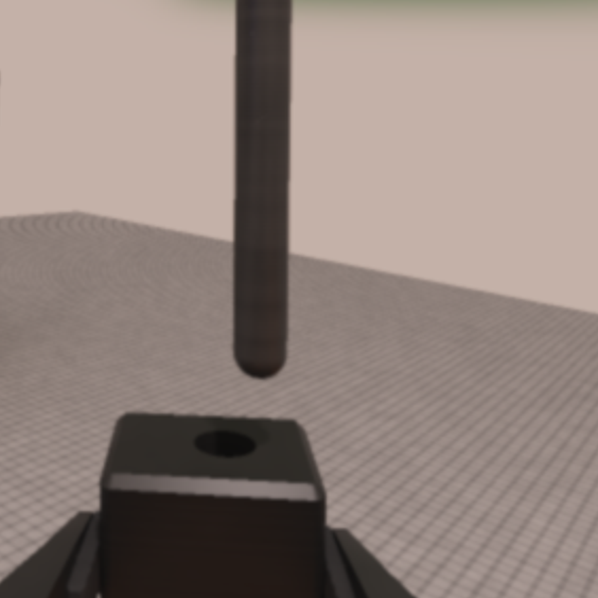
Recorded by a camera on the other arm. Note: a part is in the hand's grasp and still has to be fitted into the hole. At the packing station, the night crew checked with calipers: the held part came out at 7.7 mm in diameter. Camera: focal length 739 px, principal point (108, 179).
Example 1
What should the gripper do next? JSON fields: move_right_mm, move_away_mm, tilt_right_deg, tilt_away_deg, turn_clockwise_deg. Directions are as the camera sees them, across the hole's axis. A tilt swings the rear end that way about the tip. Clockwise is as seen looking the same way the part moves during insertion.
{"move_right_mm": -5.0, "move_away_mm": 3.0, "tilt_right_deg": 0, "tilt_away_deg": 0, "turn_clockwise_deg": 0}
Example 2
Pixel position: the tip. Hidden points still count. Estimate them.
(259, 377)
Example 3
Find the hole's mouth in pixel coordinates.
(224, 443)
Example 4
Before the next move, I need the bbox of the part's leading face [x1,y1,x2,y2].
[247, 373, 272, 381]
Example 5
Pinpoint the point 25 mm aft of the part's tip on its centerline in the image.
(261, 204)
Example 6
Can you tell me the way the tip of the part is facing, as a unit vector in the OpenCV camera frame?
[0.01, 1.00, 0.08]
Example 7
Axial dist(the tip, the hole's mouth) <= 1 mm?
No
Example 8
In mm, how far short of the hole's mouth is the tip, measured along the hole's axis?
11.5 mm
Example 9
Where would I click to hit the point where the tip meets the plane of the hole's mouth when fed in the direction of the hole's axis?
(258, 454)
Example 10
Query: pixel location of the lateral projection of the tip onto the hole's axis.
(225, 368)
